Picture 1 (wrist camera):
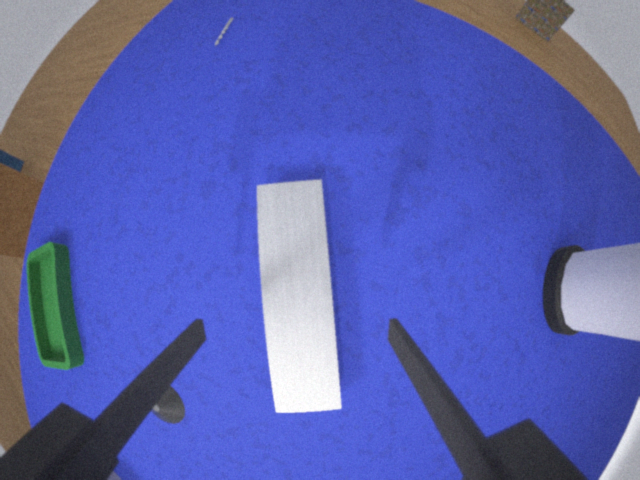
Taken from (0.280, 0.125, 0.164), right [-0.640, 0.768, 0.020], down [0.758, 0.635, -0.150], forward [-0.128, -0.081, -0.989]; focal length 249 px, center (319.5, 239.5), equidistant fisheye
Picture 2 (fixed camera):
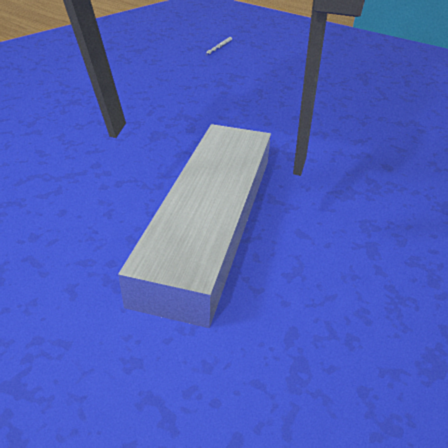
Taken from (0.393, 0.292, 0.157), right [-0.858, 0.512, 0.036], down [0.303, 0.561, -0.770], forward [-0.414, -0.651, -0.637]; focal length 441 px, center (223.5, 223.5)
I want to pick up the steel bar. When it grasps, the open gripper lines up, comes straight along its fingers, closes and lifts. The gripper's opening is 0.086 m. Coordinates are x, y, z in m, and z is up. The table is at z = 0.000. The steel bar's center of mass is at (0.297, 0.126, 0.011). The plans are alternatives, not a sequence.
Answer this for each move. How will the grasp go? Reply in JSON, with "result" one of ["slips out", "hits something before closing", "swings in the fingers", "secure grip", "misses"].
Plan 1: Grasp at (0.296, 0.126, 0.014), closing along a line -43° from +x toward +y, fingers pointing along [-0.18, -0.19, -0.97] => {"result": "secure grip"}
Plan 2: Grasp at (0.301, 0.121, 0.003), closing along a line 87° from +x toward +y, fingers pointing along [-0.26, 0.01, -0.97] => {"result": "hits something before closing"}
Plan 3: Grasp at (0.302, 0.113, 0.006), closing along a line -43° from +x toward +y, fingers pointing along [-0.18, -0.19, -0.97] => {"result": "secure grip"}
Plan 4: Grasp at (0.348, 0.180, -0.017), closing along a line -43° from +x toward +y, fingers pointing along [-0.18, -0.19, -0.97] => {"result": "hits something before closing"}
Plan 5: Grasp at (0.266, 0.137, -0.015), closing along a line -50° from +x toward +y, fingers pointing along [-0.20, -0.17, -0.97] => {"result": "hits something before closing"}
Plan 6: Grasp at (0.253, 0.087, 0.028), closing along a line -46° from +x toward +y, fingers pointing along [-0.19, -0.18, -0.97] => {"result": "misses"}
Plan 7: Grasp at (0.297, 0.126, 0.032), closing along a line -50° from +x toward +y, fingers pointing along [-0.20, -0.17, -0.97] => {"result": "misses"}
